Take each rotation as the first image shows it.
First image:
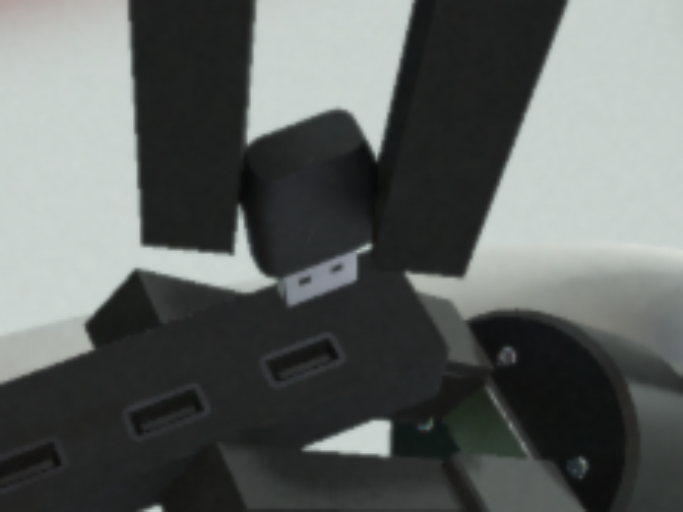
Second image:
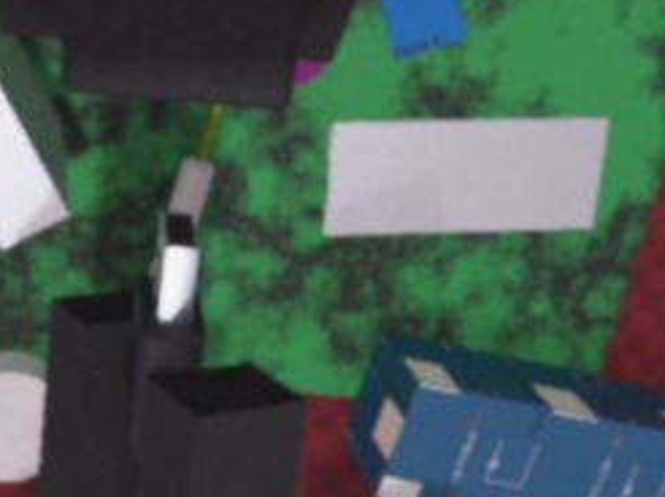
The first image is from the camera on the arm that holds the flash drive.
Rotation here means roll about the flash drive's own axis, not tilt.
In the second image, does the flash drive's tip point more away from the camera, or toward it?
Toward

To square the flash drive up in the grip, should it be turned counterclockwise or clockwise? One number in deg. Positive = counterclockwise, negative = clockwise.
-26.4

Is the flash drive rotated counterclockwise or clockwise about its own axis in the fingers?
Counterclockwise
